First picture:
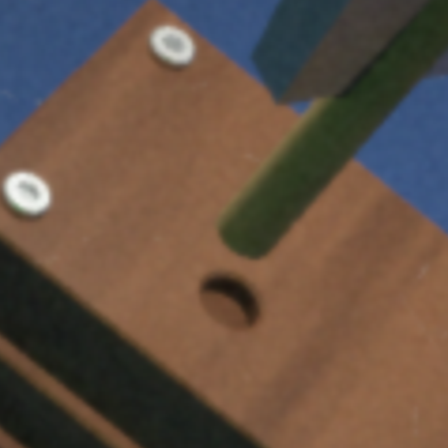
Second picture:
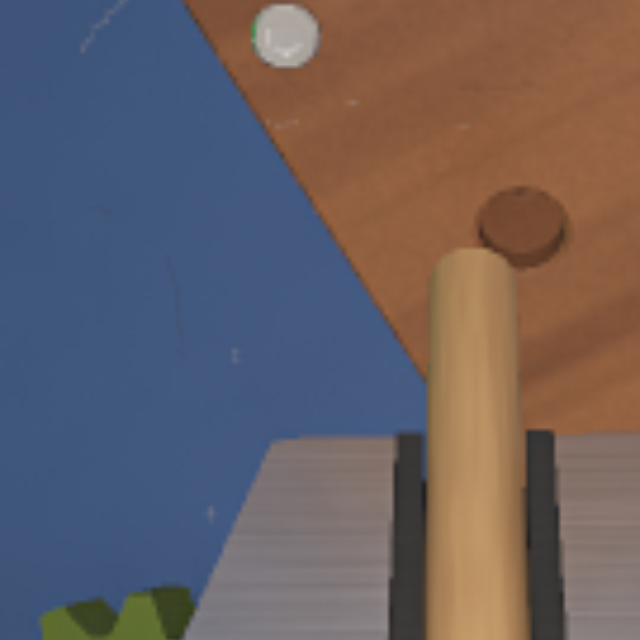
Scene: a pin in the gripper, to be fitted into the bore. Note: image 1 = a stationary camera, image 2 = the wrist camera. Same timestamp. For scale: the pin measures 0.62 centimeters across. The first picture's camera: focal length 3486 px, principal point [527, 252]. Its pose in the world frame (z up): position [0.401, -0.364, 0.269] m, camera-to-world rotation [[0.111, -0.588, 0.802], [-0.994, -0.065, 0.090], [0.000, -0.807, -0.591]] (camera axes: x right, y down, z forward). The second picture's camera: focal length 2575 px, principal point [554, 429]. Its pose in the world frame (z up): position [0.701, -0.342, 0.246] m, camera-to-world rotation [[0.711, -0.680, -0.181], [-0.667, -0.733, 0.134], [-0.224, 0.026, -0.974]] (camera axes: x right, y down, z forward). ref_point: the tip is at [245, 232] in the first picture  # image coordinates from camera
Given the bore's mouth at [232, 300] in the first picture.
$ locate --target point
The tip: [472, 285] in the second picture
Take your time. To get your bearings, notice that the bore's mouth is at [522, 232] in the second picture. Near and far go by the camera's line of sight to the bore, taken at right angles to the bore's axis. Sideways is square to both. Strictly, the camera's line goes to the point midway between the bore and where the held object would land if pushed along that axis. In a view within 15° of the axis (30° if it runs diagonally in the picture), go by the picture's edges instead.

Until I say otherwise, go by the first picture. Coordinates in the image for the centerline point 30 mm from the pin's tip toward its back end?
[392, 60]

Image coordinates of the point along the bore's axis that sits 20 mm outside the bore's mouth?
[318, 185]

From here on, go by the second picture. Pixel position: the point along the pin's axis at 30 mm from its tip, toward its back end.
[476, 530]

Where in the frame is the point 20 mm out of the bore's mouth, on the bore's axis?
[526, 359]

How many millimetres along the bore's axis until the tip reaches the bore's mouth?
11.4 mm

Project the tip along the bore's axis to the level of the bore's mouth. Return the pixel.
[473, 217]

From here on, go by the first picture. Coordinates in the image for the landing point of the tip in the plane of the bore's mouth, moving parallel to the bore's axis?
[197, 296]

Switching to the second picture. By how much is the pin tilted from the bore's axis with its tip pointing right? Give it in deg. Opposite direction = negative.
0

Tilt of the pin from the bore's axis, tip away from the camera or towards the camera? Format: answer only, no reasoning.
towards

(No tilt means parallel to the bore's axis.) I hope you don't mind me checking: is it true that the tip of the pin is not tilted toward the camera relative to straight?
No

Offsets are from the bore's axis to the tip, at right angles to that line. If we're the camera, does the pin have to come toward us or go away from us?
away from us

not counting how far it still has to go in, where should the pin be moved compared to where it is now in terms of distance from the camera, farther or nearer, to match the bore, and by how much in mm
farther, 1.3 mm

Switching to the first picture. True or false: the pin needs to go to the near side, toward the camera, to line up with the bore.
False

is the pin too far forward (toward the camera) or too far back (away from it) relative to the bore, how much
too far forward, 2.4 mm
